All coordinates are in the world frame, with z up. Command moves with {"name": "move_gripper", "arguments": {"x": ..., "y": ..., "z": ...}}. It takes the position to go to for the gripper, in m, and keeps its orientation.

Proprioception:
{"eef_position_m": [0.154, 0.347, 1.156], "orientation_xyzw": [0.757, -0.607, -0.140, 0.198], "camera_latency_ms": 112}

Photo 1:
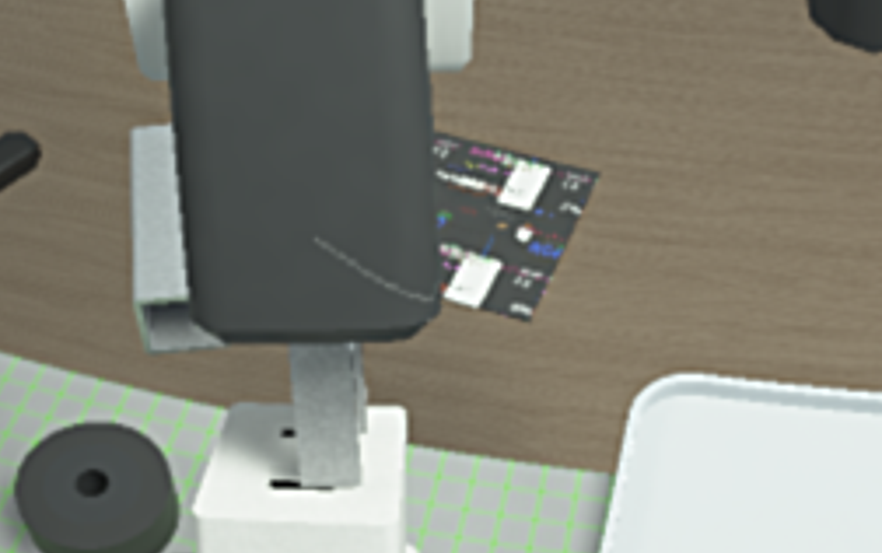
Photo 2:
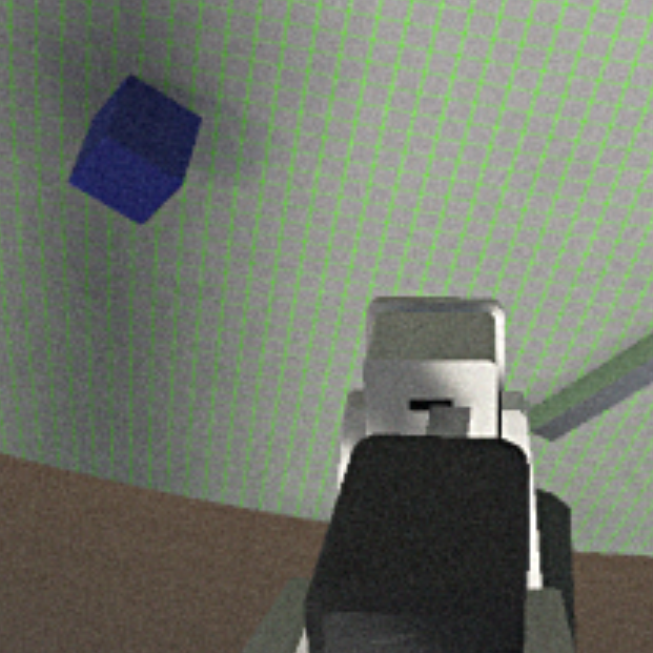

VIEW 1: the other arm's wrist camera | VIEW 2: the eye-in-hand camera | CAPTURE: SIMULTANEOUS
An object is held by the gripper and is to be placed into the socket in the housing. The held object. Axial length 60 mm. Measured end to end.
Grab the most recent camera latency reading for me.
112 ms
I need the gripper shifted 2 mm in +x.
{"name": "move_gripper", "arguments": {"x": 0.156, "y": 0.347, "z": 1.156}}
